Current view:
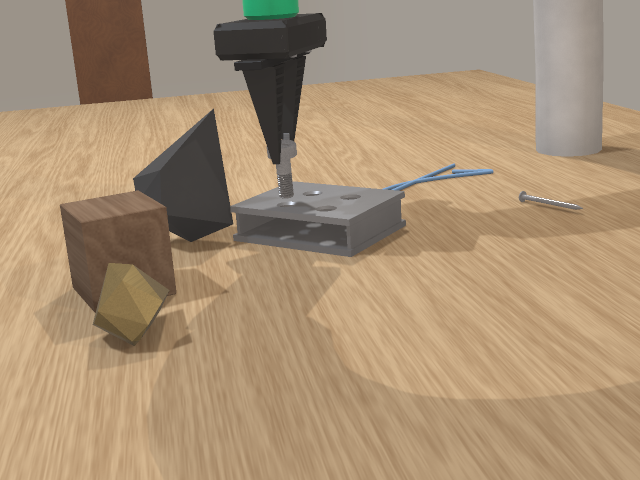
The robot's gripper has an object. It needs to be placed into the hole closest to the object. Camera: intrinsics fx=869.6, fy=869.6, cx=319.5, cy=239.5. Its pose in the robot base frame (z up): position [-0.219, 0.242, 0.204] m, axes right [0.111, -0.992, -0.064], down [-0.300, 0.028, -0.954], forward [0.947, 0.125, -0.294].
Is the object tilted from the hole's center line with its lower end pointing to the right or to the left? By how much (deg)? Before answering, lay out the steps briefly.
Lower end at [286, 195]
30 mm back along its center line: [282, 160]
If it were straight, that would be at [283, 158]
The difference has a component of 0.9 px to the left
At about 1.3 px/mm, that's 0.9 / 1.3 = 0.7 mm
Its top leans asin(0.7 / 30) = 1° that way, so its lower end points to the right
Answer: right, 1°

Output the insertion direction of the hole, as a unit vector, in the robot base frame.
[0.00, 0.00, -1.00]

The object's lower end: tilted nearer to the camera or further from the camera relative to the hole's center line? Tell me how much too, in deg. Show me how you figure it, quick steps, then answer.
If it were straight, the object would be seen about 76° from end-on
It's seen about 67° from end-on
Its top leans 76 - 67 = 9° nearer to the camera, so its lower end points further from the camera
Answer: further, 9°

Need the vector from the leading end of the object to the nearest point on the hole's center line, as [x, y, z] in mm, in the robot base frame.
[2.2, 0.4, 0.0]

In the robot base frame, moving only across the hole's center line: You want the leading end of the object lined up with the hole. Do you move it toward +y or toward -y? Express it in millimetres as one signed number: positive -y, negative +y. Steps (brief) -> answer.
Move to the right ≈ 0.0 mm, along [0.17, -0.99, 0.00]
Move further from the camera ≈ 2.2 mm, along [0.99, 0.17, 0.00]
y: 0.0 × -0.99 + 2.2 × 0.17 = 0.4 mm
Answer: -0.4

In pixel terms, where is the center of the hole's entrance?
[287, 204]

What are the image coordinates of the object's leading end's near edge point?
[286, 198]

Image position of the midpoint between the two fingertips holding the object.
[282, 159]

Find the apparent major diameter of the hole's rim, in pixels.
16 px

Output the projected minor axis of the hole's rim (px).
4 px

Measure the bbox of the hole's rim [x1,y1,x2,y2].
[279, 202, 295, 206]

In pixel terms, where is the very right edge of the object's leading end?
[293, 195]

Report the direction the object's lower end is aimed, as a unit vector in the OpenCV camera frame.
[0.08, 0.89, 0.44]

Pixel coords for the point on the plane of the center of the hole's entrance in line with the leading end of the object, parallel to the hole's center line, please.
[287, 205]

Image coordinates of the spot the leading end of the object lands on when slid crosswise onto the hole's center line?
[286, 195]
